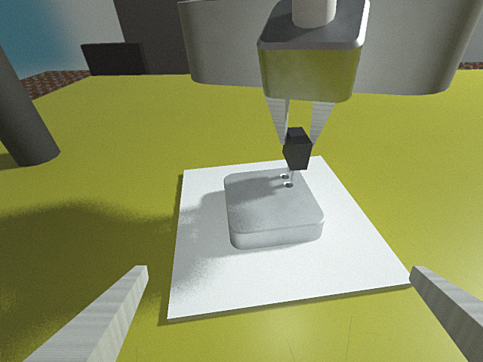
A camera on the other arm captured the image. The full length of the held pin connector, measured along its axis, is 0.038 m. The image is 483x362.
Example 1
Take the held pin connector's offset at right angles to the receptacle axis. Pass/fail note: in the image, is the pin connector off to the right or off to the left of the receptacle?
Off to the right

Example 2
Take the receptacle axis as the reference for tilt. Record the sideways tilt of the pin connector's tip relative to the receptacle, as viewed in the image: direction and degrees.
Left, 4.2°

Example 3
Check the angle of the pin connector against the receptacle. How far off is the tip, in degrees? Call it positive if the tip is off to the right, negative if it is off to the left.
-4.2°

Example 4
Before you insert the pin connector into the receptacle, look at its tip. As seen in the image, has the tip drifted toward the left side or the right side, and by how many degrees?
The left side, 4.2 degrees

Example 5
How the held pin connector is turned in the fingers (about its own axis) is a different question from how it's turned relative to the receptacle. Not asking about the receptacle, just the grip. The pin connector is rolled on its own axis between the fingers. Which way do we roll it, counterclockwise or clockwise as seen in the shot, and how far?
Clockwise, 28.7°

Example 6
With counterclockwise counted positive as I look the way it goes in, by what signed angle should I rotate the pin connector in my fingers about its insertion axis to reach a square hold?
-28.7°
